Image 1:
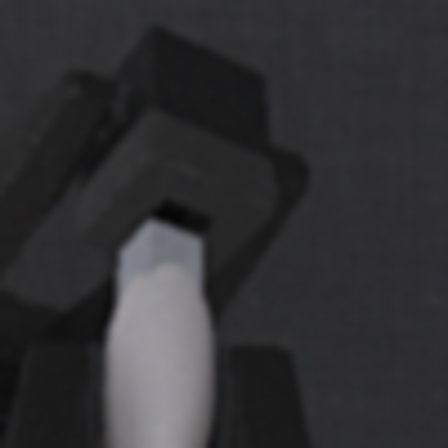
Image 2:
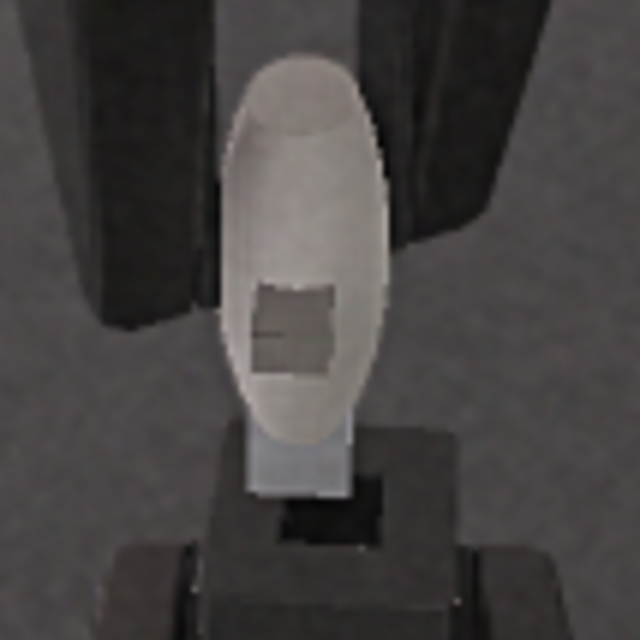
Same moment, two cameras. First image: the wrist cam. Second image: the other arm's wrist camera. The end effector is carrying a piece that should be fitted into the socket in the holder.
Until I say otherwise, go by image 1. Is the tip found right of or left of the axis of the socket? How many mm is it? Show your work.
Tip at [160, 245], socket at [175, 226]
Gap along the axis ≈ 4.2 mm
Pushed straight in, it lands at [160, 218]
Its miss has a component of 14.8 px left
Scale that way ≈ 8.54 px/mm
Offset = 14.8 / 8.54 = 1.7 mm
=> left, 1.7 mm
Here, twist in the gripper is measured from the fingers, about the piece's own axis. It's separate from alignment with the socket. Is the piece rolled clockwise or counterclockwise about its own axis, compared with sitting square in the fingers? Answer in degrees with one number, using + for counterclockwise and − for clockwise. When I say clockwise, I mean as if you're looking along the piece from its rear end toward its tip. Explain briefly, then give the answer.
Across its tip, its midline runs from [135, 235] to [185, 254]
Square in the fingers, that would run from [131, 244] to [189, 245]
So it's rolled about 30° clockwise
=> -30
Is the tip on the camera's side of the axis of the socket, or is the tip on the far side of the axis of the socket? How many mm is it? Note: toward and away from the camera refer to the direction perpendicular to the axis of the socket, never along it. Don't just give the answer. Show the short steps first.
Image 1: tip at [160, 245], socket at [175, 226]
Image 2: tip at [302, 462], socket at [332, 506]
Let g be the gap along the axis, d the offset away from image 1's camera, and s the offset to the right in image 1
s ≈ -1.7 mm
In image 1 it looks 2.2 mm out along the axis: 0.75 g + 0.67 d + 0.01 s = 2.2
In image 2 it looks 3.1 mm out along the axis: 0.67 g - 0.66 d + 0.35 s = 3.1
Solving: g = 4.2 mm, d = -1.4 mm
=> camera's side, 1.4 mm
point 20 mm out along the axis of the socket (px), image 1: [175, 363]
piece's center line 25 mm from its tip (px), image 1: [158, 426]
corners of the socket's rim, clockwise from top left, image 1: [165, 199], [216, 220], [184, 252], [135, 232]
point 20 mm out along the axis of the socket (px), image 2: [336, 299]
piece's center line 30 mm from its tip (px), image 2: [302, 114]
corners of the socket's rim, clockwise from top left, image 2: [288, 469], [383, 474], [379, 545], [279, 539]
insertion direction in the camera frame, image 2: [-0.02, 0.88, 0.47]
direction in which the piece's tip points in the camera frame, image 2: [-0.02, 0.88, 0.47]
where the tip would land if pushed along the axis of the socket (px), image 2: [302, 501]
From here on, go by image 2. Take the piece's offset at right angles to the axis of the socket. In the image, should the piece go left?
No
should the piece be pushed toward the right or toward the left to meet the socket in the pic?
toward the right
